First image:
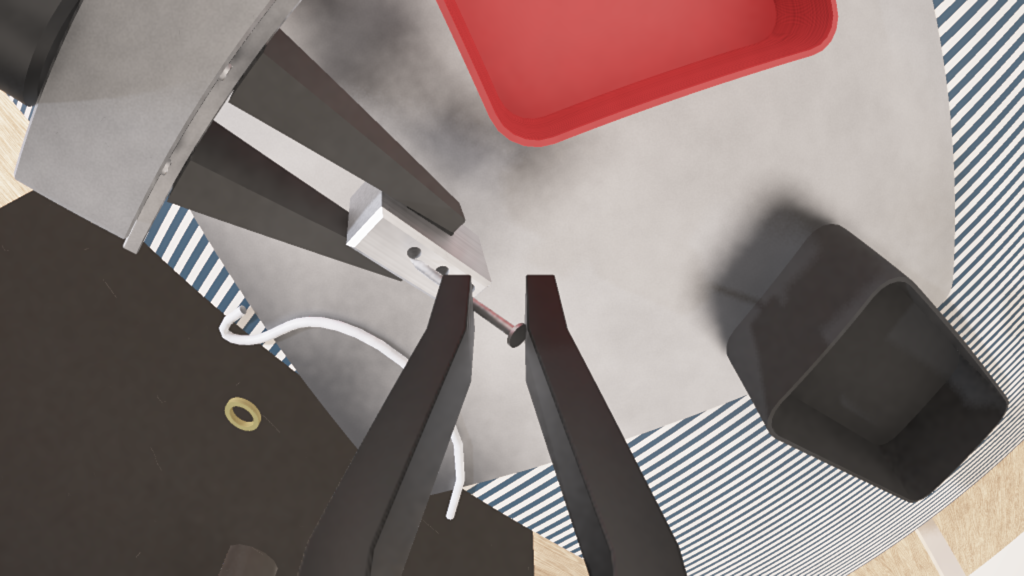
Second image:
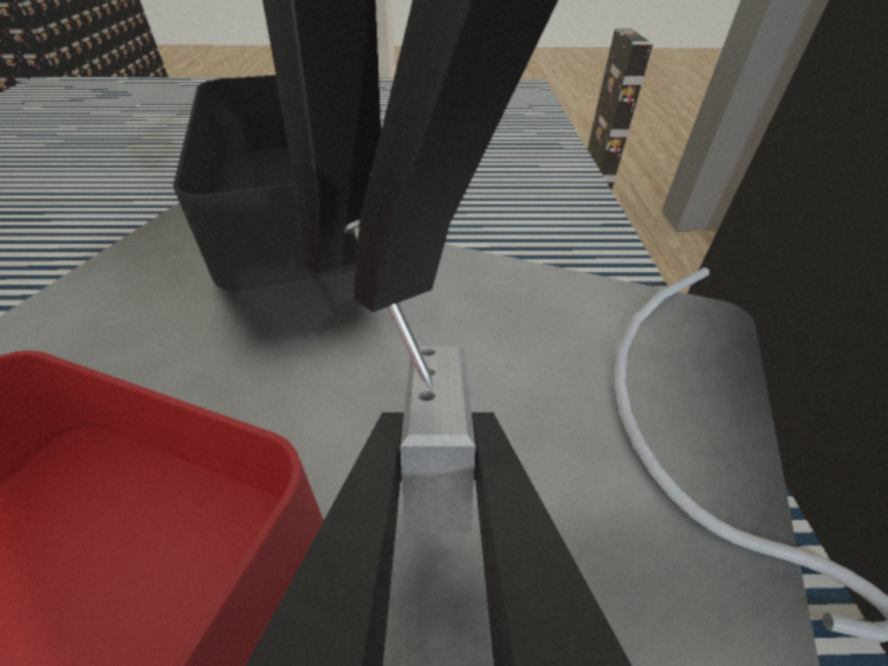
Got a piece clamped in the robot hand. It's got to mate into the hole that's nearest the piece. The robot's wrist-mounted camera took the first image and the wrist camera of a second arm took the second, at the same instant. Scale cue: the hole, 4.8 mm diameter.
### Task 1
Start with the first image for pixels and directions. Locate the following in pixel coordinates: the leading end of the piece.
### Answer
(410, 258)

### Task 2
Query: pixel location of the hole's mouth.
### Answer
(414, 252)

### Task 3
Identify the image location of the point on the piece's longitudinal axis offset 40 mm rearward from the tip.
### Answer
(496, 319)

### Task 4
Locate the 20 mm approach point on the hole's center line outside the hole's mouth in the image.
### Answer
(418, 293)

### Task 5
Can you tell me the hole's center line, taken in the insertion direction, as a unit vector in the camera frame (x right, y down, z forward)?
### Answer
[-0.21, -0.64, 0.74]

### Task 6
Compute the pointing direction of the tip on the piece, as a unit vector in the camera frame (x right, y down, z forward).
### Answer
[-0.70, -0.45, 0.55]

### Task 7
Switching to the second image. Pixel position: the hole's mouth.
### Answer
(426, 396)

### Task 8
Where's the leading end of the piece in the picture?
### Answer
(432, 391)

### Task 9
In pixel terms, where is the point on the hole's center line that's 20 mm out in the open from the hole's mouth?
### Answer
(425, 330)

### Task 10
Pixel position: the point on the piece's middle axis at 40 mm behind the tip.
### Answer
(370, 255)

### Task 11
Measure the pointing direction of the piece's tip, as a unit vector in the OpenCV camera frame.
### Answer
[0.41, 0.91, 0.07]

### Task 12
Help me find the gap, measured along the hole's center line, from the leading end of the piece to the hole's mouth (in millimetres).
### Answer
1.7 mm

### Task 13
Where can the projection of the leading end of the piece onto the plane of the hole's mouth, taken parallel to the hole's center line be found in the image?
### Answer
(433, 396)

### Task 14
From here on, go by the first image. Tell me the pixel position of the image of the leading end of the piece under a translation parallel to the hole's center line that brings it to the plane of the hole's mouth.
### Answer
(410, 255)

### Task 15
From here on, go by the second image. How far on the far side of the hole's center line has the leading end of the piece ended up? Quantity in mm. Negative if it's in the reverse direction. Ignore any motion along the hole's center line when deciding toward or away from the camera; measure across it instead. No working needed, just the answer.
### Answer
-0.3

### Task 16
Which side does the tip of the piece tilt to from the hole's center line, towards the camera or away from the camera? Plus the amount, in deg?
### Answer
Towards, 22 degrees

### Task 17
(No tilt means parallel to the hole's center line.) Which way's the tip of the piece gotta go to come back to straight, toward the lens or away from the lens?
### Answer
Away
